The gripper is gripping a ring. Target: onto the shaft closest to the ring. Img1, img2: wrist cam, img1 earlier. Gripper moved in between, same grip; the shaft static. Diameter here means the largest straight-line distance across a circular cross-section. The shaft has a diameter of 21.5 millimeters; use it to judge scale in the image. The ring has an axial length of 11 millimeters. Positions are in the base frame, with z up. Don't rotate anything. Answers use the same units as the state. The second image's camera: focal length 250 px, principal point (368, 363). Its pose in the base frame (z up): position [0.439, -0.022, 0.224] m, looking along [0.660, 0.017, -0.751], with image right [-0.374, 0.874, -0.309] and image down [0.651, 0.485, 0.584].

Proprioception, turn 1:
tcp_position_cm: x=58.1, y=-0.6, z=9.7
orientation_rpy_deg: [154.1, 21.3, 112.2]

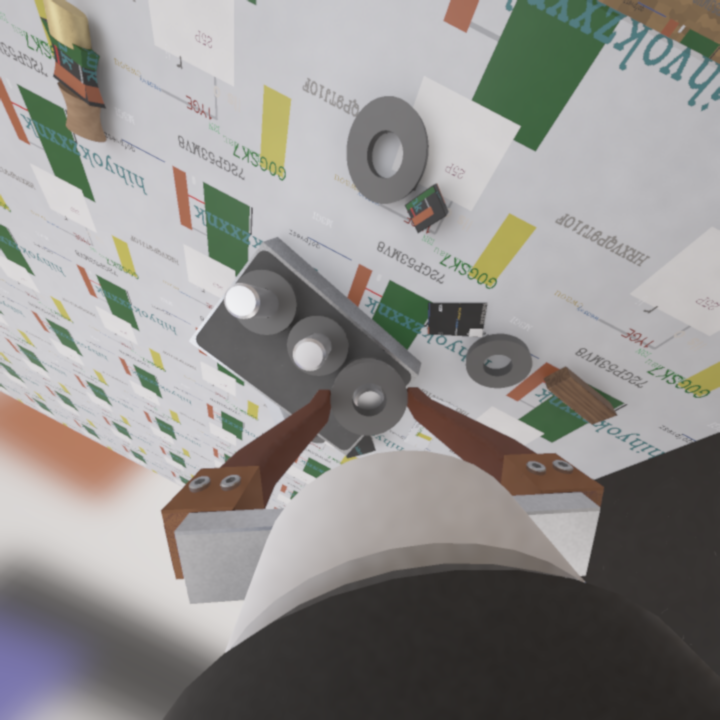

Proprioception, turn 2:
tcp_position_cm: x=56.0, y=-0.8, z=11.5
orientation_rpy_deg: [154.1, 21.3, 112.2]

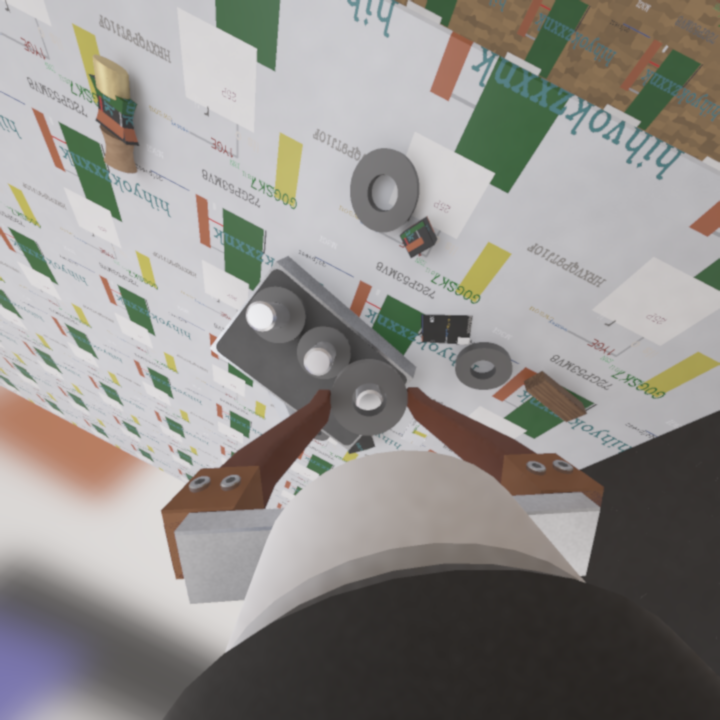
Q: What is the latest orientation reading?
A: [154.1, 21.3, 112.2]
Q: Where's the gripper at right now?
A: x=56.0, y=-0.8, z=11.5
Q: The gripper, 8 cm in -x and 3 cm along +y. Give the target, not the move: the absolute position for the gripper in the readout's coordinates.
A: x=48.0, y=2.2, z=11.5
